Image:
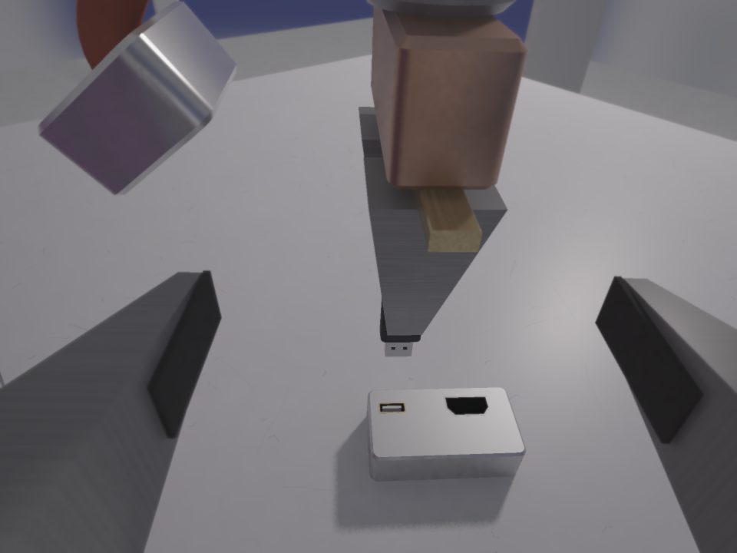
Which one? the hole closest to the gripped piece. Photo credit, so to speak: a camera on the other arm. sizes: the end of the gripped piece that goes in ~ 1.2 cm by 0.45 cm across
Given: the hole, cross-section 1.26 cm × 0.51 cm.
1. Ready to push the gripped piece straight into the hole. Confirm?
Yes. It's lined up and straight, so push it straight in.
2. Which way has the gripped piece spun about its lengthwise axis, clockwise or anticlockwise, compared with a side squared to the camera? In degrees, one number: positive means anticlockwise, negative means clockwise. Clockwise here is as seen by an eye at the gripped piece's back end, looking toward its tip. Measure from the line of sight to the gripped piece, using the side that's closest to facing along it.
10
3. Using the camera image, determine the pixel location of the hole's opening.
(392, 407)
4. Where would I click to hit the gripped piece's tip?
(397, 353)
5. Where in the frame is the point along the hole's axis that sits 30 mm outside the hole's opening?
(396, 369)
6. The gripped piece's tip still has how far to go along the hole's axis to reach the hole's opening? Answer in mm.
41.3 mm
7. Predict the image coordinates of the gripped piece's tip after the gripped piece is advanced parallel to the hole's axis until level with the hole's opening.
(391, 407)
